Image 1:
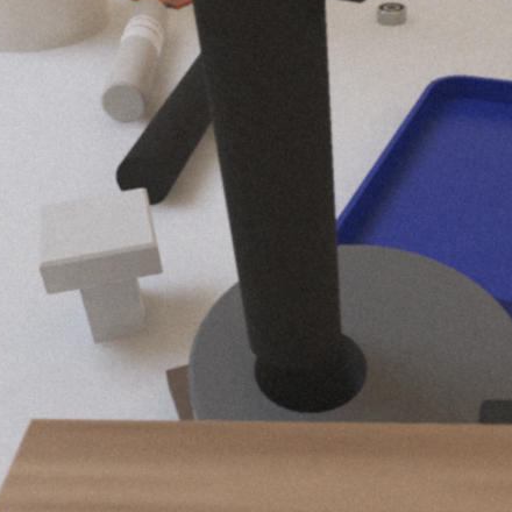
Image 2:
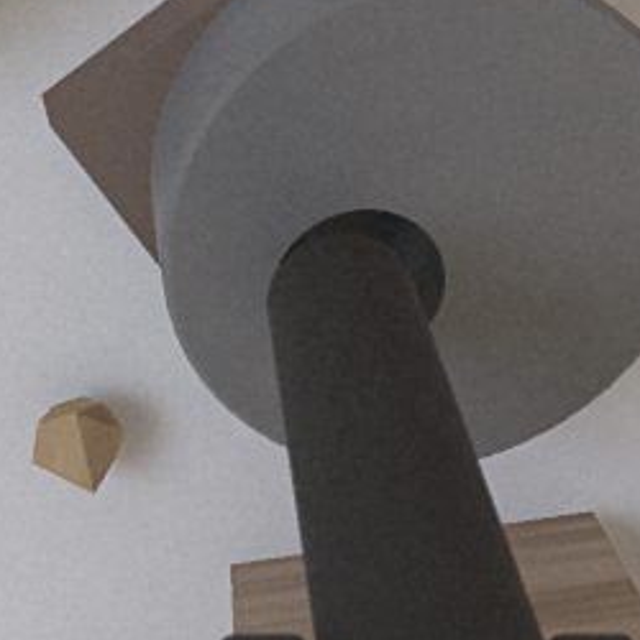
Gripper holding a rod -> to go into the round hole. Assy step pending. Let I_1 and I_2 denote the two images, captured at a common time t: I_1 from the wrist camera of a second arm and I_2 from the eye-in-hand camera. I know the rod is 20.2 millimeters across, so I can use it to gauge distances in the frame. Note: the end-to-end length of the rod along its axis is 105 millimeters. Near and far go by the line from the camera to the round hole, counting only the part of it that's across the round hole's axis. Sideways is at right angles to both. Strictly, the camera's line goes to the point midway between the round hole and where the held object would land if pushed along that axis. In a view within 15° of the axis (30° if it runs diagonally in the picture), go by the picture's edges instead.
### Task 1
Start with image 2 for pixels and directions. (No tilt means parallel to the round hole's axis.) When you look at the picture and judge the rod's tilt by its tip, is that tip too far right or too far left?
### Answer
The tip is too far right.
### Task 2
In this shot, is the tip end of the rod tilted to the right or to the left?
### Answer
It's tilted to the right.
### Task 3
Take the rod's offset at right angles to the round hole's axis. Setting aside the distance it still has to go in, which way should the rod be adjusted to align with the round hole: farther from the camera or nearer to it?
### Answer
Farther
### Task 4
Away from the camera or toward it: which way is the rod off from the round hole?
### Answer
toward
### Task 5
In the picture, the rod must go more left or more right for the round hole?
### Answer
More right
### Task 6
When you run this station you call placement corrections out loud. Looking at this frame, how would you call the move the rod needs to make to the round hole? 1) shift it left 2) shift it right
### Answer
2
